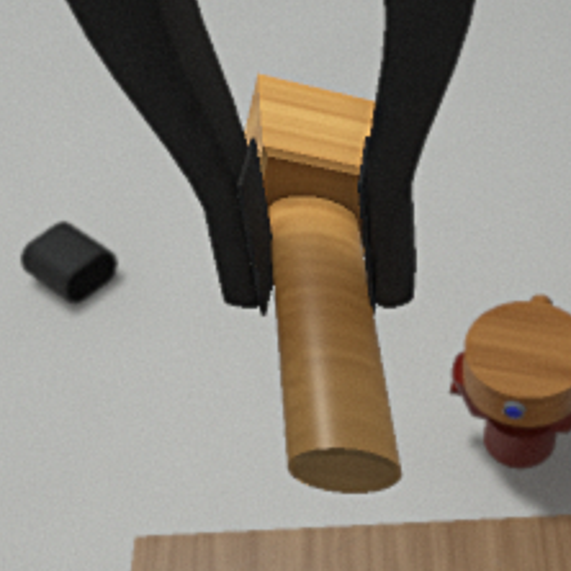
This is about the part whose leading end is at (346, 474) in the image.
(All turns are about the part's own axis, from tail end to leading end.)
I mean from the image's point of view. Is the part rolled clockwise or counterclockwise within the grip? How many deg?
21 deg clockwise

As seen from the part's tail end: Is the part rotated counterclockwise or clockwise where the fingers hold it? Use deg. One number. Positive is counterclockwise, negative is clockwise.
21

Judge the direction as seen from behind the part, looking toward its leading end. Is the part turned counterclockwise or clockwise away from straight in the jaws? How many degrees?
21 deg counterclockwise

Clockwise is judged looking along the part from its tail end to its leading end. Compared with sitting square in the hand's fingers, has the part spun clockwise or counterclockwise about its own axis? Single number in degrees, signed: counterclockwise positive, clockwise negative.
21
